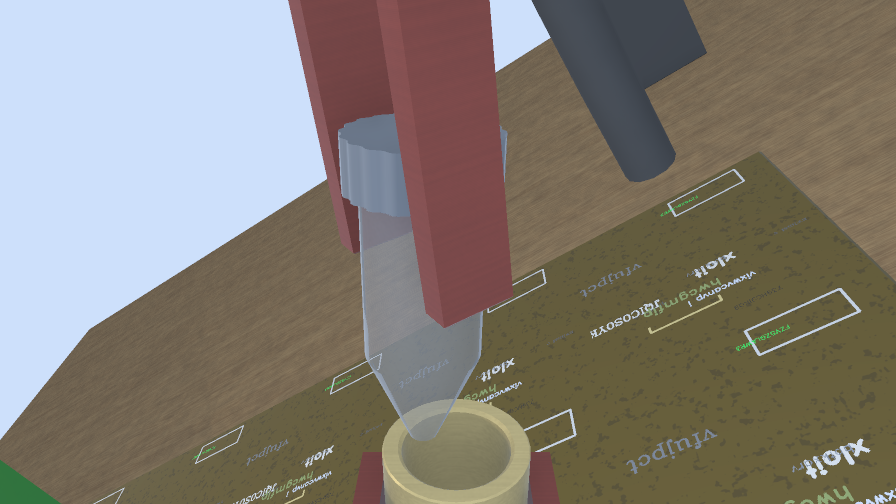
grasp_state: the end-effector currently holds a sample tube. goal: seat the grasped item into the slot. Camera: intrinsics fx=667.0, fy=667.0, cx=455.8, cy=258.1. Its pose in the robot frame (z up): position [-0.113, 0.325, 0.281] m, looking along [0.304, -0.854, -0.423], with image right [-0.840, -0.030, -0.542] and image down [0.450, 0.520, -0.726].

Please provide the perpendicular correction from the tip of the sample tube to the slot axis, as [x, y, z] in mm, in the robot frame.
[-6.0, -4.6, -4.2]
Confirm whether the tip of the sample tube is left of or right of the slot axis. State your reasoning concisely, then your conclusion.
Tip at (423, 432), slot at (456, 445)
Gap along the axis ≈ 8.1 mm
Pushed straight in, it lands at (424, 458)
Its miss has a component of 32.4 px left
Scale that way ≈ 4.26 px/mm
Offset = 32.4 / 4.26 = 7.6 mm
Answer: Left
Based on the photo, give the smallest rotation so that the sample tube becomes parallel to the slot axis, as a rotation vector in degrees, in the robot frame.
[-2, 1, -1]
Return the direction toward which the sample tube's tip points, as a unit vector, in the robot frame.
[0.55, 0.11, -0.83]
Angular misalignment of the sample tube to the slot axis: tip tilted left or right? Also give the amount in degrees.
1 degree left
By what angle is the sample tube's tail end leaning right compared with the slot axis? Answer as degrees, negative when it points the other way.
1
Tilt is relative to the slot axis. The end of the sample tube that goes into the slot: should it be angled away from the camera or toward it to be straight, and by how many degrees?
Away from the camera, 2°
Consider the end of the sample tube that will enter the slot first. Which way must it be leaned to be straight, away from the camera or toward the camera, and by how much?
Away from the camera, 2°
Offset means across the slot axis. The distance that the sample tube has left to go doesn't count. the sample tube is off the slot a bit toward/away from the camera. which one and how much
toward, 4.2 mm
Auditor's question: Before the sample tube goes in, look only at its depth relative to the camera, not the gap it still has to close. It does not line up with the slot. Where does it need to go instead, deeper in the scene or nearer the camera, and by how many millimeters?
Deeper in the scene, 4.2 mm
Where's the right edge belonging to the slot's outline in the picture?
(510, 444)
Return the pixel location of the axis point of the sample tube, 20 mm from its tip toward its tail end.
(423, 357)
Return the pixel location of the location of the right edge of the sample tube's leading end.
(436, 432)
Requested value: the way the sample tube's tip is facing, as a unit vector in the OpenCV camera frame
[-0.02, 0.91, 0.42]
